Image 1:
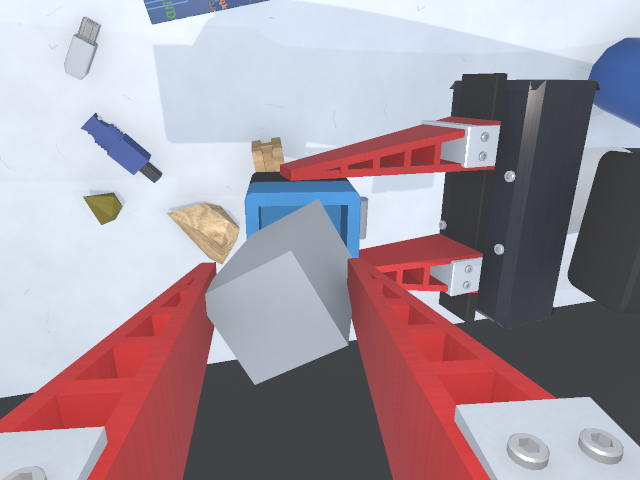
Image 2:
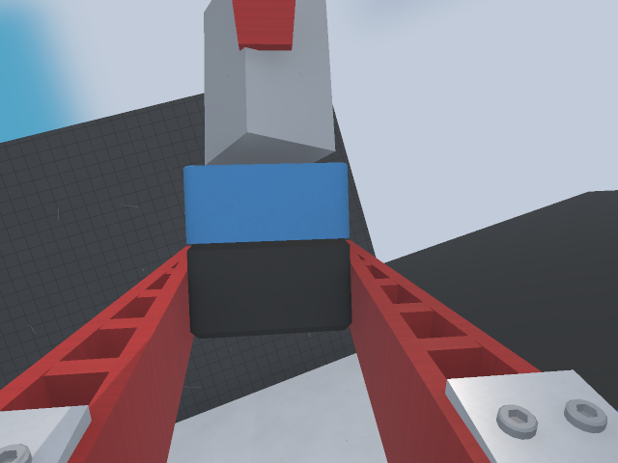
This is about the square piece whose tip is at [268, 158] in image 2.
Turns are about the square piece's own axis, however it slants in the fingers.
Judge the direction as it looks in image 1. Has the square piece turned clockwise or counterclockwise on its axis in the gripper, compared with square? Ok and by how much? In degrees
Counterclockwise, 29.9°
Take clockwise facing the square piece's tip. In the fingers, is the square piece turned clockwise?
Yes
